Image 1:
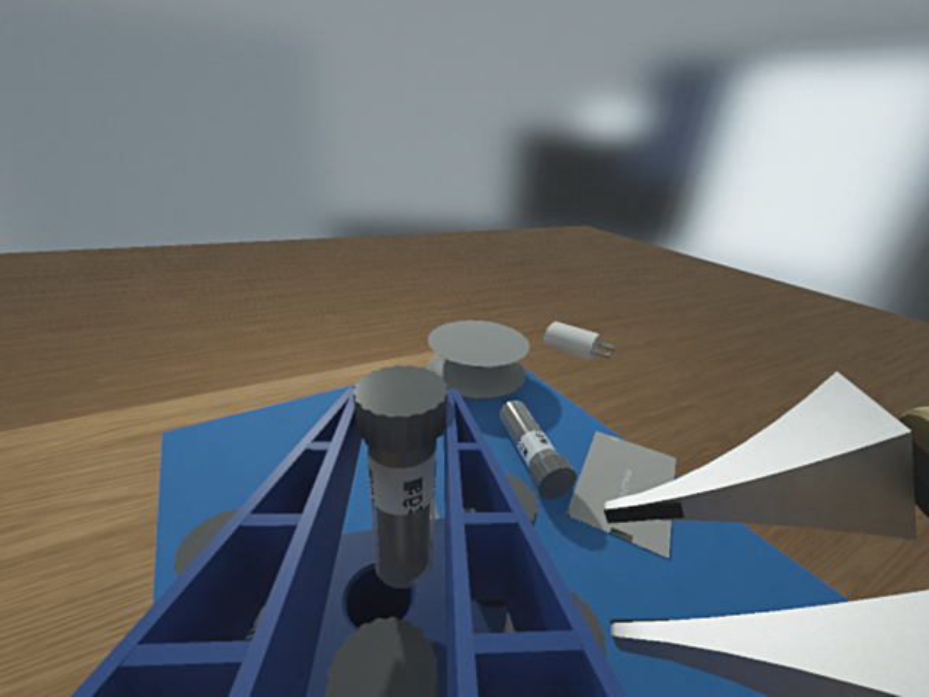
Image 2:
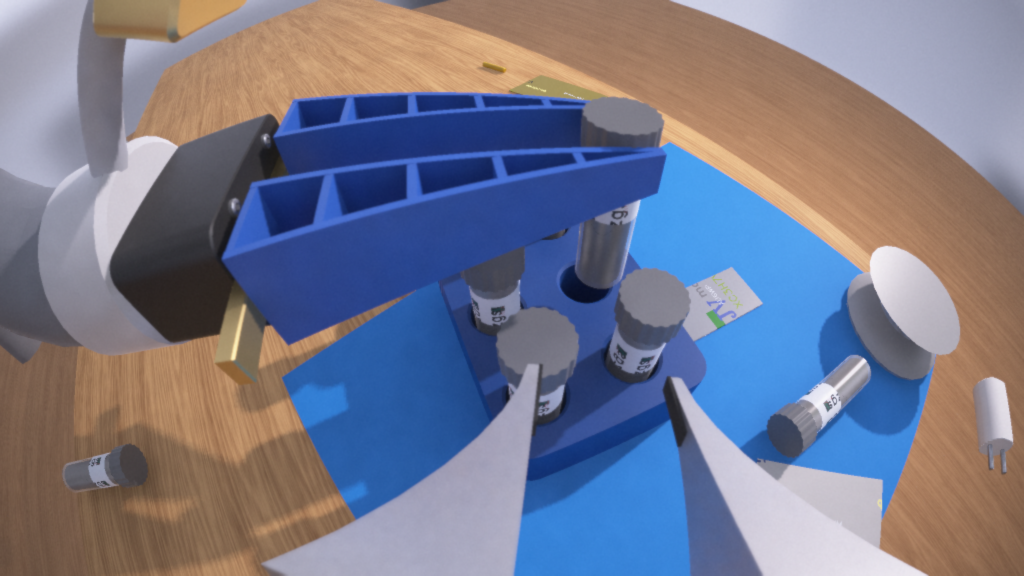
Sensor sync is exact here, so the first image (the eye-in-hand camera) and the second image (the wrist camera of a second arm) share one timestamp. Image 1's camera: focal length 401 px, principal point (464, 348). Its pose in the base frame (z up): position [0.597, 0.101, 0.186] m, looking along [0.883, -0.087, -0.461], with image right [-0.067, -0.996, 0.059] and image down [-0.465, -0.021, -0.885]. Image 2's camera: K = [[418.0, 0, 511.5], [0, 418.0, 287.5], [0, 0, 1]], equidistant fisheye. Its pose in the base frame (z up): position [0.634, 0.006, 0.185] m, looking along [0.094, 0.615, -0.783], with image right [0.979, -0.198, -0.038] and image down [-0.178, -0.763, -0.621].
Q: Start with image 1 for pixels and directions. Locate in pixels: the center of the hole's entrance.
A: (379, 595)
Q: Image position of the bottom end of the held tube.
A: (404, 561)
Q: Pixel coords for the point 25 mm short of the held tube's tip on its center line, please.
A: (403, 511)
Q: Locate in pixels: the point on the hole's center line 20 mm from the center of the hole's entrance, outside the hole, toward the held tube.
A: (376, 559)
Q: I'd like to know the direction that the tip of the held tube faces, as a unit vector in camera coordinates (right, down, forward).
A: [-0.06, 0.89, 0.46]
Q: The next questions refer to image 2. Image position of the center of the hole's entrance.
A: (585, 280)
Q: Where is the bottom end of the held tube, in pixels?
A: (598, 271)
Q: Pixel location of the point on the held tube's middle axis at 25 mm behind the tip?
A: (606, 226)
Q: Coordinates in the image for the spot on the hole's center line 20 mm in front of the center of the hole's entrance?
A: (589, 250)
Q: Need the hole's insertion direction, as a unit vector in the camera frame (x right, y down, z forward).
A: [0.04, 0.62, 0.78]
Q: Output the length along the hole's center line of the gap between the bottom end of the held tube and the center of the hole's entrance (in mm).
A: 16.6
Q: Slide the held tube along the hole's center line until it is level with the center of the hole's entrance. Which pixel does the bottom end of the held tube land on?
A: (594, 295)
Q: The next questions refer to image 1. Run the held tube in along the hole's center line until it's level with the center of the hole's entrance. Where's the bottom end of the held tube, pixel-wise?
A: (404, 590)
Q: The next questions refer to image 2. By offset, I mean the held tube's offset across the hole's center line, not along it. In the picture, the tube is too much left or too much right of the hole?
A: Too much right
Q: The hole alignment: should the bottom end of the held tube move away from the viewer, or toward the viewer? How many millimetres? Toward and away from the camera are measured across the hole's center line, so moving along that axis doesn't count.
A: 7.6 mm away
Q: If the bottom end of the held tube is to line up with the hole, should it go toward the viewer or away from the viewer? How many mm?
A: 7.6 mm away
